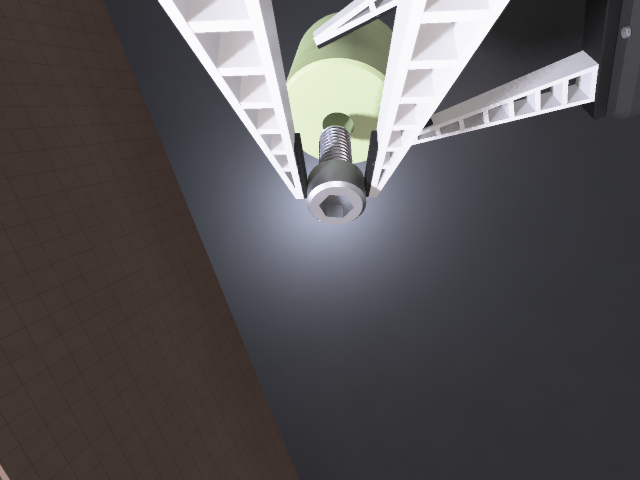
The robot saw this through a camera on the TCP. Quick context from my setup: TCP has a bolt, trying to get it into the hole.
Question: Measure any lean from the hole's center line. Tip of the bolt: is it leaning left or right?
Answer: Left.

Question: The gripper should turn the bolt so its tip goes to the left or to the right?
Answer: So the tip goes to the right.

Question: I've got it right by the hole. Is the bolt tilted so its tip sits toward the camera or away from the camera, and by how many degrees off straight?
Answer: Tip away from the camera, 6.9°

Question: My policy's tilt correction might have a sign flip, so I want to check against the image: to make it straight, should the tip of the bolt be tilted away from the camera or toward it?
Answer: The tip should be tilted toward the camera.

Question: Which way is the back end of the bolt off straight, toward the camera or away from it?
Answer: Toward the camera, by 6.9°.

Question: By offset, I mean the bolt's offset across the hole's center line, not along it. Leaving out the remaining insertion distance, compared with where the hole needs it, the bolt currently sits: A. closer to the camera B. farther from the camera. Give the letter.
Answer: A
